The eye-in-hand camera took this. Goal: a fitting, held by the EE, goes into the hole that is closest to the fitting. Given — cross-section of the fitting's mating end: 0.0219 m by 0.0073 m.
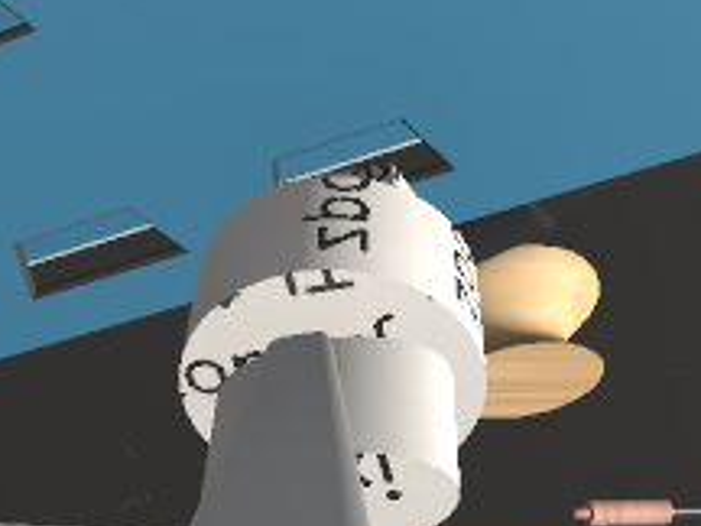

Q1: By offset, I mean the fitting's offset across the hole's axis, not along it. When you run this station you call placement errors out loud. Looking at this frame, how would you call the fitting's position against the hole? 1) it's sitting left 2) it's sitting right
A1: 1

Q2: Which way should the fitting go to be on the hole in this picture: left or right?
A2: right

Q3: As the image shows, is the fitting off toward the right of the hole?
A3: No

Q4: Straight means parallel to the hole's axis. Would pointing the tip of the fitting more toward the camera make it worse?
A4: No

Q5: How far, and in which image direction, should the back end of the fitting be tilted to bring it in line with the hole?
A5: 3° to the right

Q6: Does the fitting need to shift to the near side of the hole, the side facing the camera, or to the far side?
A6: near

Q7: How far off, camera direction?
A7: 2.3 mm too far from the camera.

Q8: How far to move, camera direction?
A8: 2.3 mm toward the camera.

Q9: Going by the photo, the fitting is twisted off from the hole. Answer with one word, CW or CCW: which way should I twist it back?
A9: CCW
